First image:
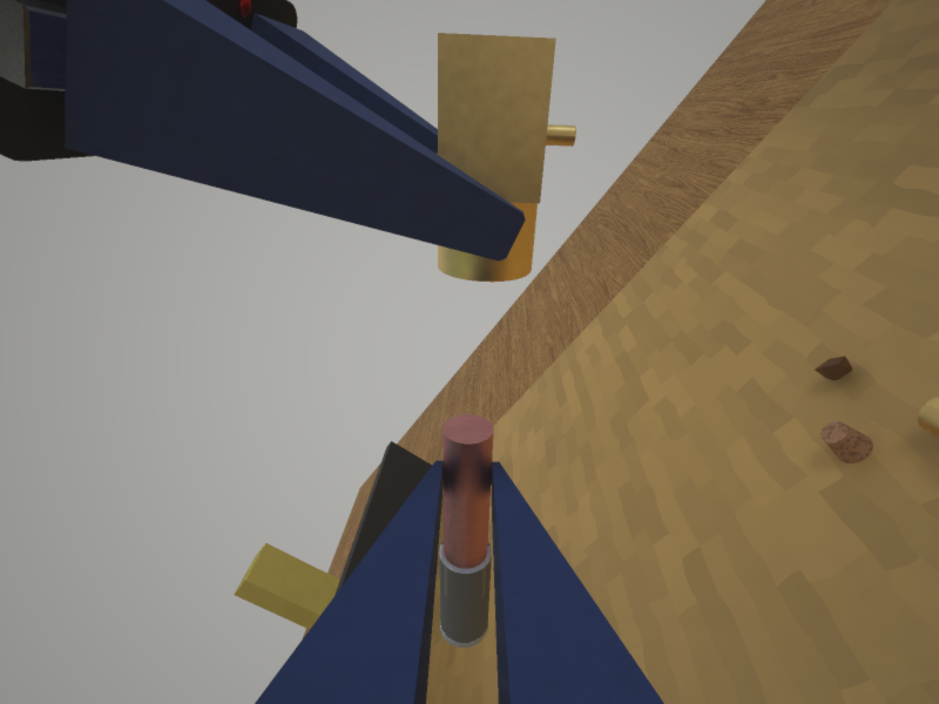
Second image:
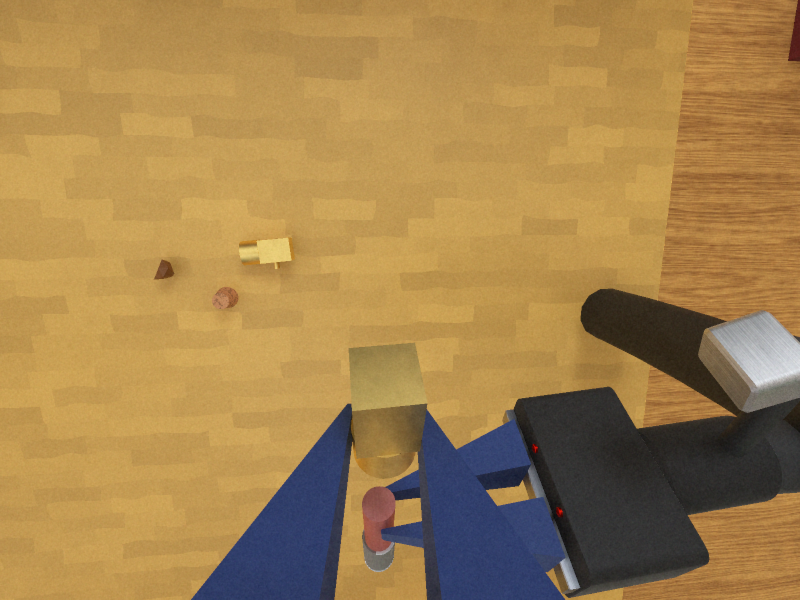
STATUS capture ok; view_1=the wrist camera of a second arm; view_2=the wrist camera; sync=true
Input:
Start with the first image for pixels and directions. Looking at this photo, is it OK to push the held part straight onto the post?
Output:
No. Move the held part 4 mm left and 3 mm away from the camera. Then guide it straight on.
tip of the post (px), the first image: x=468, y=428
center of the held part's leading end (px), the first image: x=484, y=267
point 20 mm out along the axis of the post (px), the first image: x=469, y=376
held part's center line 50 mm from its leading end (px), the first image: x=494, y=56
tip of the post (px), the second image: x=378, y=503
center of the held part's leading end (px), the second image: x=384, y=447
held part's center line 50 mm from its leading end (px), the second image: x=385, y=378
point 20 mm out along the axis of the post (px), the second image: x=378, y=489
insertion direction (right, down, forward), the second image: [-0.05, 0.70, 0.72]
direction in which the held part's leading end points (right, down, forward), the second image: [-0.04, 0.71, 0.71]
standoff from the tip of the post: 56 mm
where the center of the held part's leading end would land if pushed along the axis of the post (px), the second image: x=383, y=495
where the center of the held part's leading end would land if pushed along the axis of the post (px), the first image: x=478, y=433
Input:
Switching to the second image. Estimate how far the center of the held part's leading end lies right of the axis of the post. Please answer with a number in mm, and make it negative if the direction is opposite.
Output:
2
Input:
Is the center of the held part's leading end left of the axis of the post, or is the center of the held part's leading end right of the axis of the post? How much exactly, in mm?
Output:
right, 2 mm
